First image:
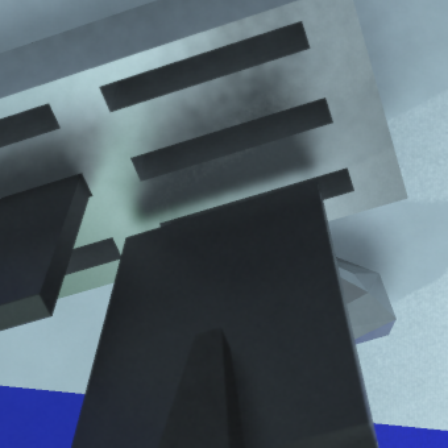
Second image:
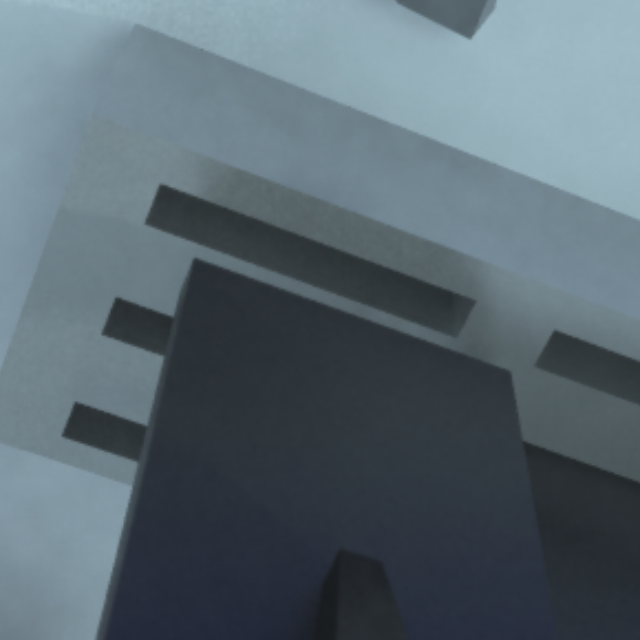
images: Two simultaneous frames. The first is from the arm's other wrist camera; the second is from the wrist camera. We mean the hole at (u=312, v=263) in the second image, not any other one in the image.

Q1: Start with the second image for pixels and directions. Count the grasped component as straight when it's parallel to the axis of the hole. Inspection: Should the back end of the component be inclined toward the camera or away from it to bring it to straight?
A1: The back end should be inclined 3° toward the camera.
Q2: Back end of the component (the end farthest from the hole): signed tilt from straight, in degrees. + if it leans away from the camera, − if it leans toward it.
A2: 3°
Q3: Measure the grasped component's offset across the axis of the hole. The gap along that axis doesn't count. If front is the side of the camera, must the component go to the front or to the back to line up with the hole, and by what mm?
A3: To the front, 7.5 mm.
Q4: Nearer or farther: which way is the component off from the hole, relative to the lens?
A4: Farther
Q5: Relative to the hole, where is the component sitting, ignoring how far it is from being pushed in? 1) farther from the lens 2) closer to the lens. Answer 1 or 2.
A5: 1
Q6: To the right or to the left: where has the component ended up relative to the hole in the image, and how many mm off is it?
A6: To the right, 5.8 mm
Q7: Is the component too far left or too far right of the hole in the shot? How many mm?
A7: Right, 5.8 mm
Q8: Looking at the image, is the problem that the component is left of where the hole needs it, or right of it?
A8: It's right of it.
